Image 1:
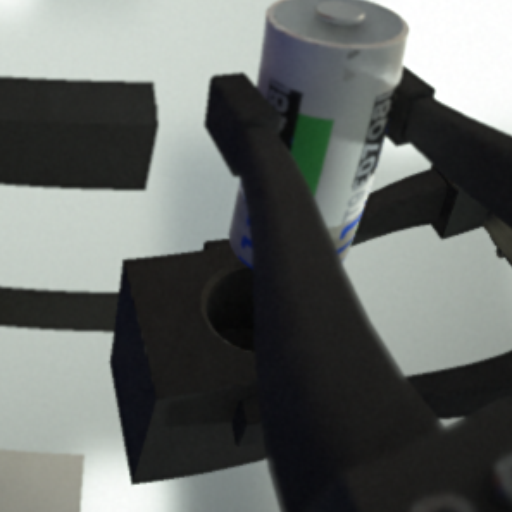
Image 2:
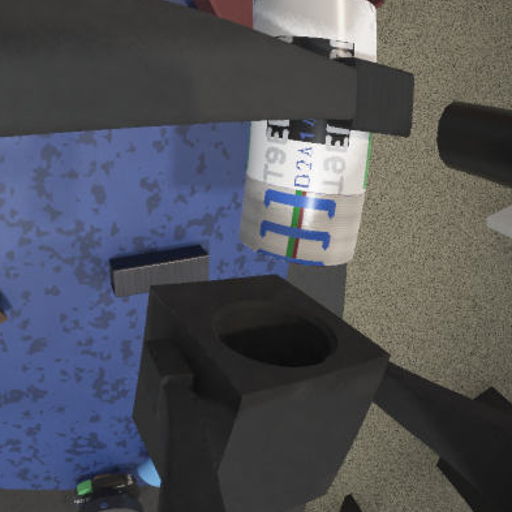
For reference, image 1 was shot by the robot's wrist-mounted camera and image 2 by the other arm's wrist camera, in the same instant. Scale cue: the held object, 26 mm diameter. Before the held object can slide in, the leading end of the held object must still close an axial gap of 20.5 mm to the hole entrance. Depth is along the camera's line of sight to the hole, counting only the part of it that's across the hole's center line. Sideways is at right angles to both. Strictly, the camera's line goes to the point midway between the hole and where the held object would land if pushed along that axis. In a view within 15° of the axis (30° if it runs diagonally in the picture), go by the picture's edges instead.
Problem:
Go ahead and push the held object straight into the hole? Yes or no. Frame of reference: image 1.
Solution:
Yes. It's lined up and straight, so guide it straight in.
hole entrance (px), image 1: [268, 303]
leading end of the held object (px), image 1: [289, 238]
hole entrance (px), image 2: [275, 329]
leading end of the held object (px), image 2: [295, 245]
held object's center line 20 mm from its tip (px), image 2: [309, 150]
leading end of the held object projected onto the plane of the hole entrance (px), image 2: [277, 330]
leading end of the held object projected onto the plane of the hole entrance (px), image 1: [269, 301]

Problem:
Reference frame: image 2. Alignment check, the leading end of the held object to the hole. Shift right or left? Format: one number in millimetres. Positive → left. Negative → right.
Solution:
0.5
